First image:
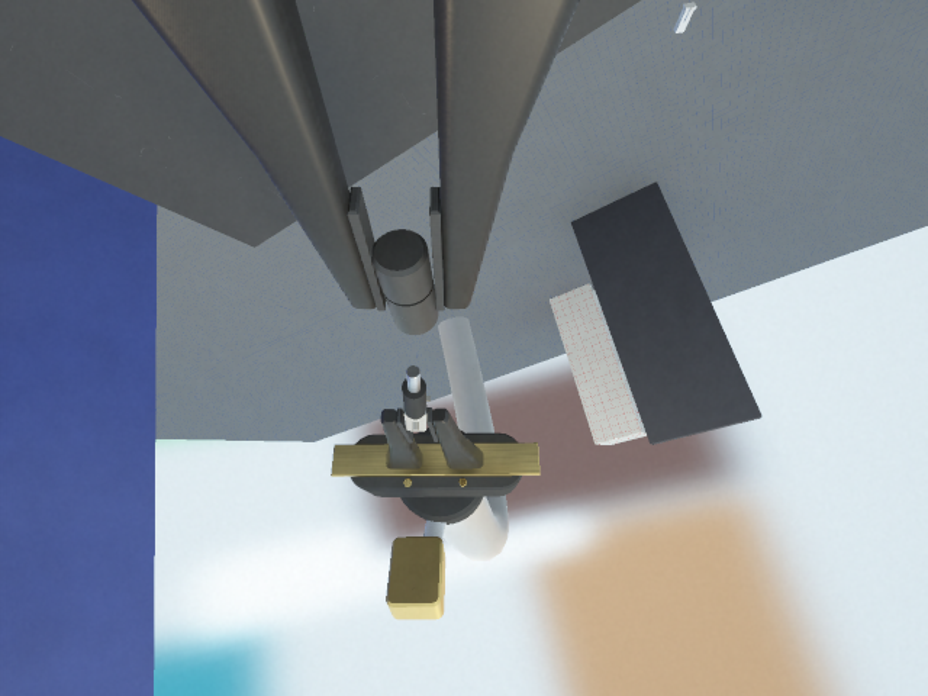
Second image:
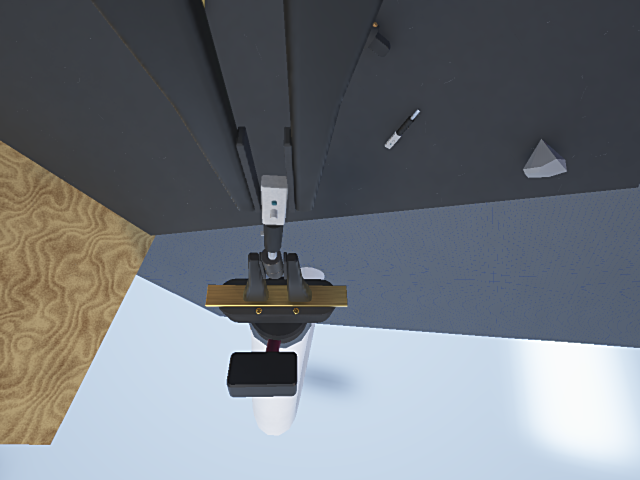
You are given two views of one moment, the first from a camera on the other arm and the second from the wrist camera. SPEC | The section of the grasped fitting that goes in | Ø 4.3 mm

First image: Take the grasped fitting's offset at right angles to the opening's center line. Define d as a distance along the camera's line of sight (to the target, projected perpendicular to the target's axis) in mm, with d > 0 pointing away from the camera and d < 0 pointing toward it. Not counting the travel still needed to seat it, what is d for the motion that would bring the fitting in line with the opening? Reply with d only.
7
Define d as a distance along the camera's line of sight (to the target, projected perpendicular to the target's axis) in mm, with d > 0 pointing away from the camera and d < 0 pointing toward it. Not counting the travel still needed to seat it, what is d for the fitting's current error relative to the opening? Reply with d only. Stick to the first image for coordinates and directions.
-7
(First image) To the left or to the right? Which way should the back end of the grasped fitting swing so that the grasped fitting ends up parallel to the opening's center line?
Right
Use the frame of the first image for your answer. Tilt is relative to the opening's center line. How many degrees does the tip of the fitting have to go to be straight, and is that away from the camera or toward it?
2°, away from the camera
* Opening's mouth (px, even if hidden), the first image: (415,315)
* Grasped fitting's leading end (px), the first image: (413,371)
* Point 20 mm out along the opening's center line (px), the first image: (423,345)
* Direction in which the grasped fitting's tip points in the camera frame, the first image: [0.06, -0.40, -0.91]
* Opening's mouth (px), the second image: (271,255)
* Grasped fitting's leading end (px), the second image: (272,256)
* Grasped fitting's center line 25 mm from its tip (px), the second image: (273,236)
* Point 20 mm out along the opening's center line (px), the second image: (267,242)
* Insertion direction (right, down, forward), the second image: [-0.02, 0.41, 0.91]
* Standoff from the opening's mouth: 21 mm
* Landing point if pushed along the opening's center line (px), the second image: (275,268)
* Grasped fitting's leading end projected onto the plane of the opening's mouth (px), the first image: (402,343)
